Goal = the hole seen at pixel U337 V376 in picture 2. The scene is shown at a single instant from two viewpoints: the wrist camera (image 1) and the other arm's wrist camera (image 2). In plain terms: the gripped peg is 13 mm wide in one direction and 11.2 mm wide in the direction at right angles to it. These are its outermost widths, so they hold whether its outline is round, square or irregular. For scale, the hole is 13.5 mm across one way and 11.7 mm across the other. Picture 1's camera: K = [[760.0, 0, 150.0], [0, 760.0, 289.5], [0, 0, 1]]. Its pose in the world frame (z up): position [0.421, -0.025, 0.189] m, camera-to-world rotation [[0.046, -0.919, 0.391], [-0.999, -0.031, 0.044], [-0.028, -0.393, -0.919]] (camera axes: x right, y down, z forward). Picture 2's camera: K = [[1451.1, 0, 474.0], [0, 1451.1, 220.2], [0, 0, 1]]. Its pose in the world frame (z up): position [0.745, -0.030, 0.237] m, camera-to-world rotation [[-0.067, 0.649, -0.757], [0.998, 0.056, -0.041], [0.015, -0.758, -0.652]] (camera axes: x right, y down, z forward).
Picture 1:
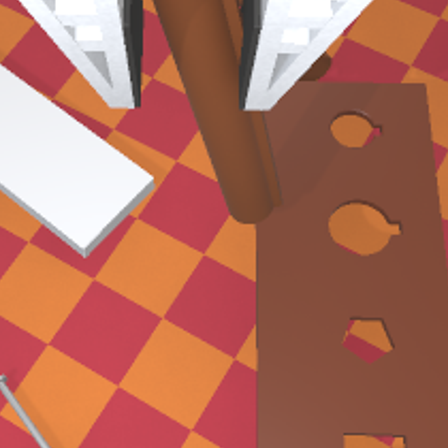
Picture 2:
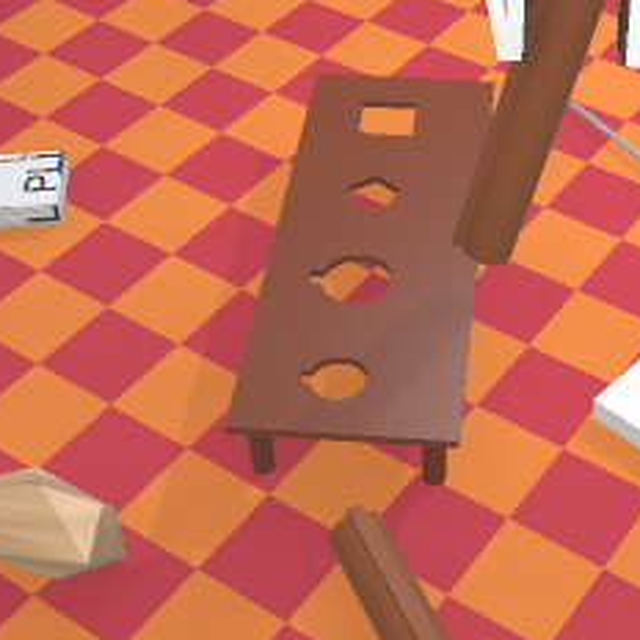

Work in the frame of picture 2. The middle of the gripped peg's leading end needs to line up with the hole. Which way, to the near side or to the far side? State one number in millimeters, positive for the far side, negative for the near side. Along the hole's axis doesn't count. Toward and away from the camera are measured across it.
-26.8
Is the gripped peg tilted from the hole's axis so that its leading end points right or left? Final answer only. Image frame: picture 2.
left
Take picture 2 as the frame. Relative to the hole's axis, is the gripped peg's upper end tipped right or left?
right
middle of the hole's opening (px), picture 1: x=353, y=128
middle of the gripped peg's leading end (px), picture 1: x=251, y=203
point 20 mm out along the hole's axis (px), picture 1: x=371, y=79
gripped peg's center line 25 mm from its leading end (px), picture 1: x=233, y=146
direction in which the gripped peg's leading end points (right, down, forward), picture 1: [0.26, 0.38, 0.89]
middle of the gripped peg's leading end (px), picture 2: x=486, y=247
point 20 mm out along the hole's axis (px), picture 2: x=333, y=306
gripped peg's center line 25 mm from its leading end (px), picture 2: x=517, y=159
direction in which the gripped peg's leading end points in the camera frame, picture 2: [-0.25, 0.73, 0.64]
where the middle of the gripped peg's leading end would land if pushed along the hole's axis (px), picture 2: x=485, y=284
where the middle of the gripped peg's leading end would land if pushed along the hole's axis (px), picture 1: x=247, y=224
